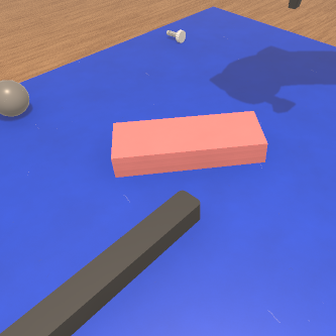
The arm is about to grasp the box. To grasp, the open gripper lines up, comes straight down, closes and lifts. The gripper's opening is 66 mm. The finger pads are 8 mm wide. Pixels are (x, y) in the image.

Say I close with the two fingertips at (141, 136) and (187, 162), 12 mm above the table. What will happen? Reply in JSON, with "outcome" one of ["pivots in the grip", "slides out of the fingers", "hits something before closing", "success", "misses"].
{"outcome": "hits something before closing"}
